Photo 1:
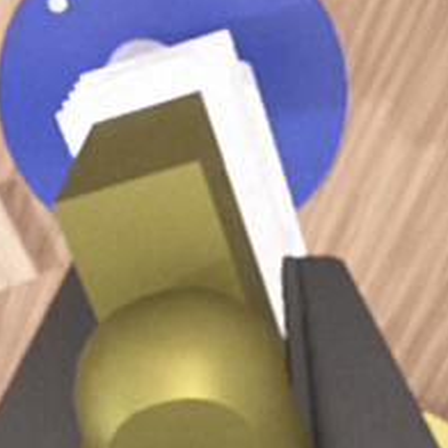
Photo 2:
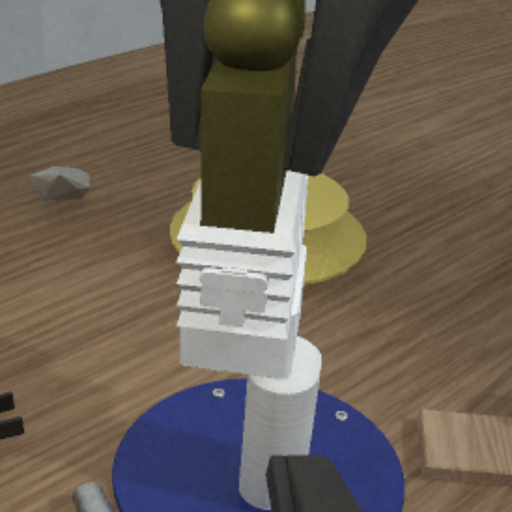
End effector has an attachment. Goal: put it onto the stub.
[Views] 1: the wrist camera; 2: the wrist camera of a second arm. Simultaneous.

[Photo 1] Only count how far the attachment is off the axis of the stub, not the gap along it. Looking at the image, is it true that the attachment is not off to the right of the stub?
No

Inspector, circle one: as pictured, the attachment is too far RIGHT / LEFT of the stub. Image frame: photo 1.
Right

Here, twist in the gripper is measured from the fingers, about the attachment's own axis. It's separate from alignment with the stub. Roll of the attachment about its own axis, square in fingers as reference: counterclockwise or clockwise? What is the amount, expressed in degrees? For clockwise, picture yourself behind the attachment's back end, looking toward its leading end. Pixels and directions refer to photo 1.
counterclockwise, 18°

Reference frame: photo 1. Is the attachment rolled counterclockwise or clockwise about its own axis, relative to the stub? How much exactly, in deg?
counterclockwise, 4°

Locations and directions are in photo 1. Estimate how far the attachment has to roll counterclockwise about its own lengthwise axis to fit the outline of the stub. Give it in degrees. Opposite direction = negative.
-4

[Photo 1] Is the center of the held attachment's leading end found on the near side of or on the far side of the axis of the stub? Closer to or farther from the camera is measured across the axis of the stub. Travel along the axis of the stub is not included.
far side

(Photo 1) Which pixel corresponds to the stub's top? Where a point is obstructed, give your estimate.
(131, 143)

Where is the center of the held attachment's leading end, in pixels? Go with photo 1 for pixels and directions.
(204, 162)

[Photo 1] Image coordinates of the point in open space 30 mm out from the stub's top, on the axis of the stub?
(115, 200)

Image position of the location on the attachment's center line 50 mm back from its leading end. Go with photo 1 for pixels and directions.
(201, 278)

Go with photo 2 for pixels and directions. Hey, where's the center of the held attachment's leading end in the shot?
(243, 333)

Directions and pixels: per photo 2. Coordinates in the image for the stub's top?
(286, 357)

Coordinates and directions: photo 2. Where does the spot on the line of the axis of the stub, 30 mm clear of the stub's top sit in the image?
(295, 257)

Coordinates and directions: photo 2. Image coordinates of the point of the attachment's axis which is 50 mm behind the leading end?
(251, 161)

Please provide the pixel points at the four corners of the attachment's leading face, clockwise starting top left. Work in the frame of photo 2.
(202, 292), (301, 304), (290, 380), (178, 366)

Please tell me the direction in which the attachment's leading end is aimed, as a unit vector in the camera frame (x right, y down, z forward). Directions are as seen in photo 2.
[0.06, 0.79, 0.61]

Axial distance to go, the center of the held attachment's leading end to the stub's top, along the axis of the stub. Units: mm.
0.1 mm

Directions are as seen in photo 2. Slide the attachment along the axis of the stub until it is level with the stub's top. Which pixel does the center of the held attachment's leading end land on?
(243, 334)

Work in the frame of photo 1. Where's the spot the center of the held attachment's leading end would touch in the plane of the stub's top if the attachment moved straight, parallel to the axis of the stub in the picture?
(204, 162)

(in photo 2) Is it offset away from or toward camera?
Away

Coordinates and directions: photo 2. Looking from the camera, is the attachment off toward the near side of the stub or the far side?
Far side
